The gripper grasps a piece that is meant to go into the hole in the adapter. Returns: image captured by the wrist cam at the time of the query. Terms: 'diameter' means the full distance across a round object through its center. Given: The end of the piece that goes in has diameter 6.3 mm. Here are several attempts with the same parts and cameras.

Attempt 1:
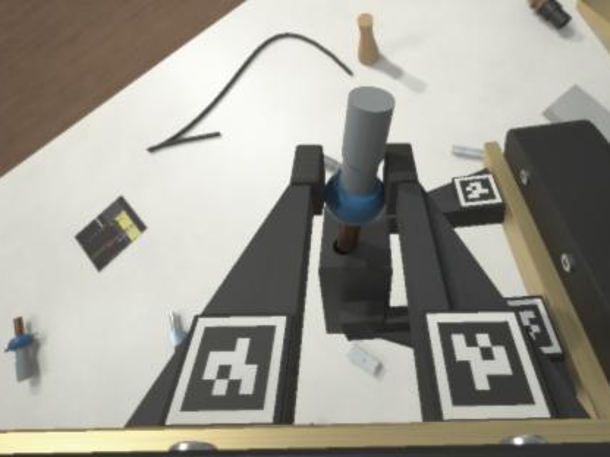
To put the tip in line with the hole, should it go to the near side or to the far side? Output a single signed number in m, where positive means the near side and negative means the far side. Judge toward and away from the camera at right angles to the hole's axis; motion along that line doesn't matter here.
0.000
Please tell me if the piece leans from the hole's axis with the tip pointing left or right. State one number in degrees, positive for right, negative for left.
-7.2
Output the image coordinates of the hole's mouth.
[343, 245]

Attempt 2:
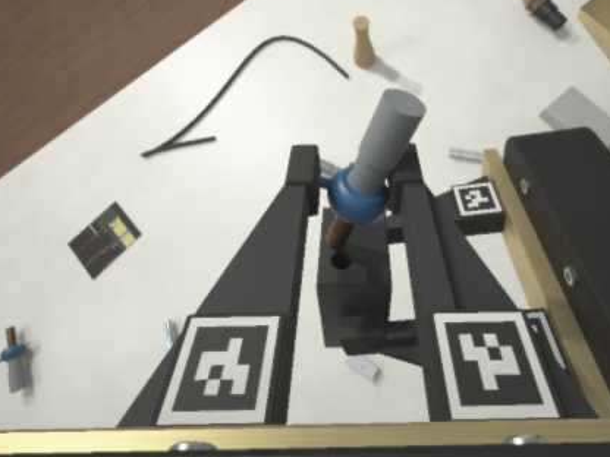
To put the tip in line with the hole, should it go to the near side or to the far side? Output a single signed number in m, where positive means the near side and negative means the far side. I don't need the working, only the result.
0.004
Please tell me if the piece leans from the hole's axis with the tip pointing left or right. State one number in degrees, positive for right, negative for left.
-19.5
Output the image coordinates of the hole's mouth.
[341, 259]

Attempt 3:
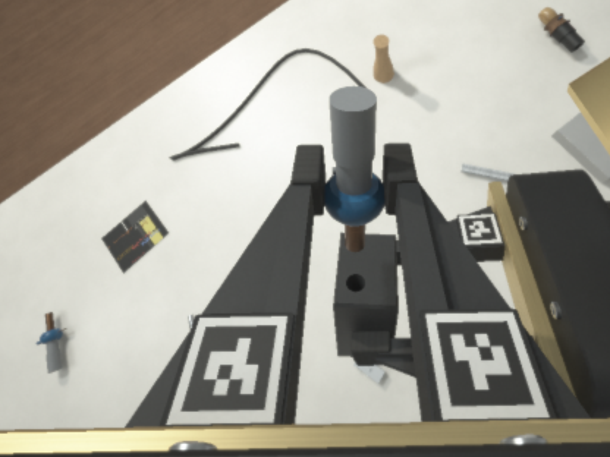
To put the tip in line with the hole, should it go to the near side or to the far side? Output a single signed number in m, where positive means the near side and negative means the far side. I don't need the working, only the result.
0.000
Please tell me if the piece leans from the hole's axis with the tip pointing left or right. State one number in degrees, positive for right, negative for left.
0.1
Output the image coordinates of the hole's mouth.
[355, 282]

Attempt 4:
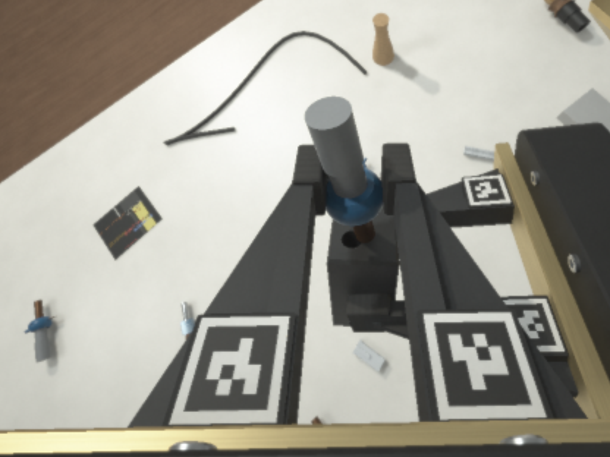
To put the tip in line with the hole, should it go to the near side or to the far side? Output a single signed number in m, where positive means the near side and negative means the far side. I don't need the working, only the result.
0.001
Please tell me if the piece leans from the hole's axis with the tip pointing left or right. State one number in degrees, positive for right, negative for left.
9.4
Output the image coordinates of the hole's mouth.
[351, 239]

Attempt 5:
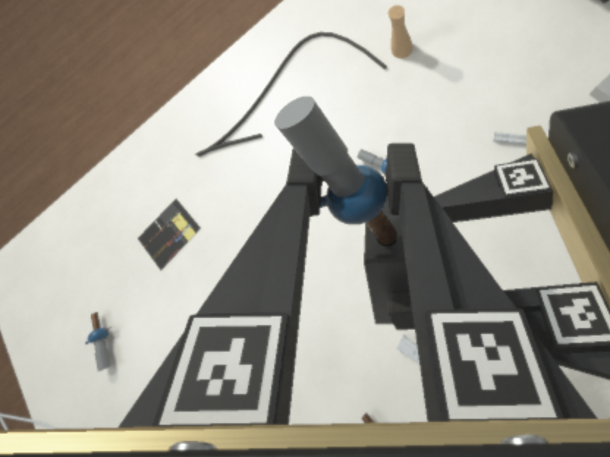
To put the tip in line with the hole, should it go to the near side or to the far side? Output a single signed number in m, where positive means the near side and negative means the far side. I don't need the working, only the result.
-0.001
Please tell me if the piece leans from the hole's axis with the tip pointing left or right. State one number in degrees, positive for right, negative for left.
19.6
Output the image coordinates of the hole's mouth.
[387, 237]

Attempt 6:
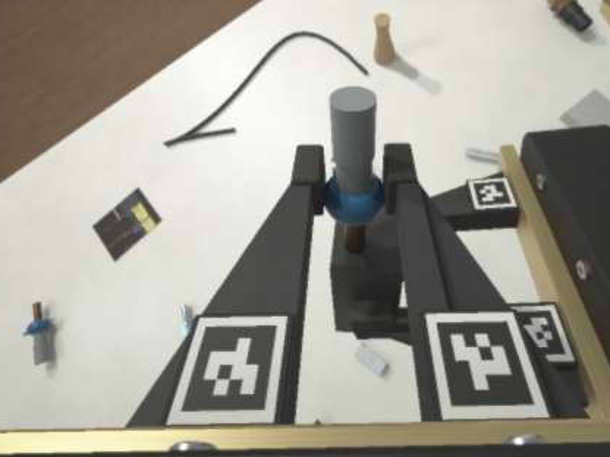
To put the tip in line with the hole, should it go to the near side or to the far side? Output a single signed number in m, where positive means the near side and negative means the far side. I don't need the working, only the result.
0.000
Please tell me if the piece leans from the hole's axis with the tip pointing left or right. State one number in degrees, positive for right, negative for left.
0.0
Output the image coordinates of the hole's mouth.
[355, 244]

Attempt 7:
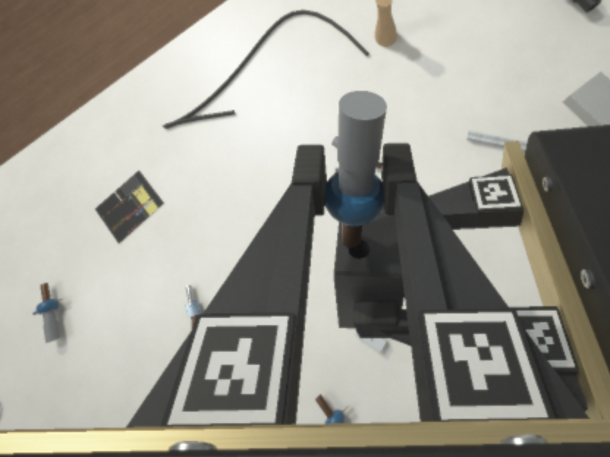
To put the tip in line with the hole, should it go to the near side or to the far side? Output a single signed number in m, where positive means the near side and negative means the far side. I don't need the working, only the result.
0.003
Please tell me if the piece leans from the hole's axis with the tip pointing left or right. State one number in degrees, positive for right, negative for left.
-3.8
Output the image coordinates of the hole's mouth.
[358, 248]

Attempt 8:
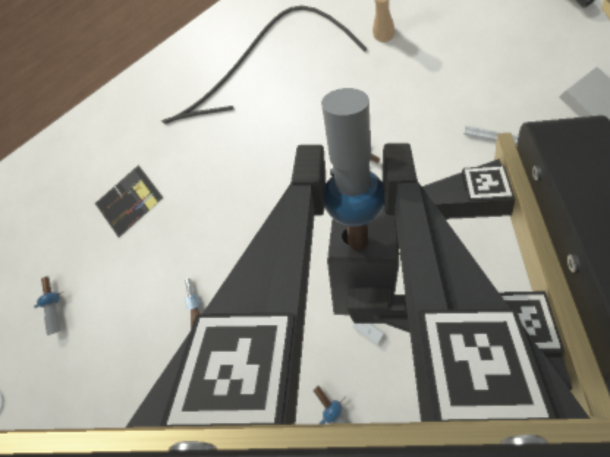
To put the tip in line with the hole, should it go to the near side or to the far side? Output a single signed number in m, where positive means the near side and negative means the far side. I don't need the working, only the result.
-0.003
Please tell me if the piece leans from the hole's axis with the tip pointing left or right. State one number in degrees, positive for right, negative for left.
3.0
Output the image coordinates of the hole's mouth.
[352, 235]
